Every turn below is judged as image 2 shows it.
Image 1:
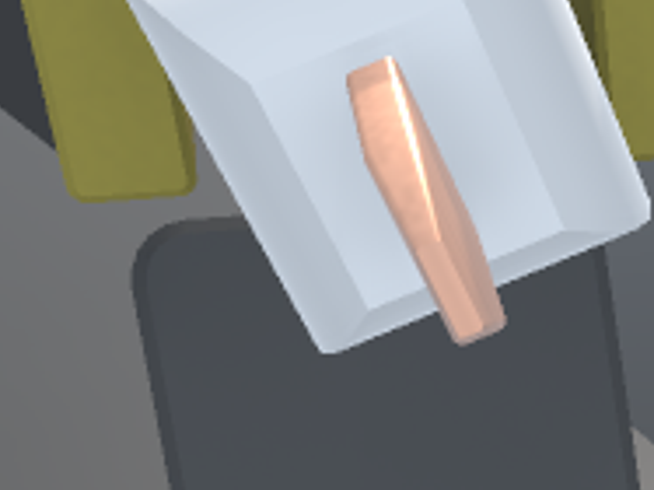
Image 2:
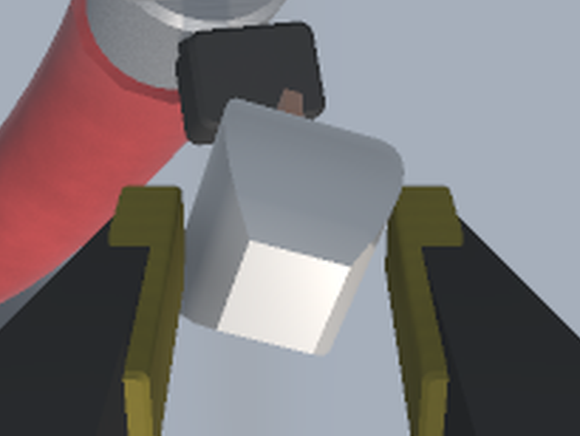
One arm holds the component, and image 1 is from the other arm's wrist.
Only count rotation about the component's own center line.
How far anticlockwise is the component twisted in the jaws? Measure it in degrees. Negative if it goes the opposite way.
-18

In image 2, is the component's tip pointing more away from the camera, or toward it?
away
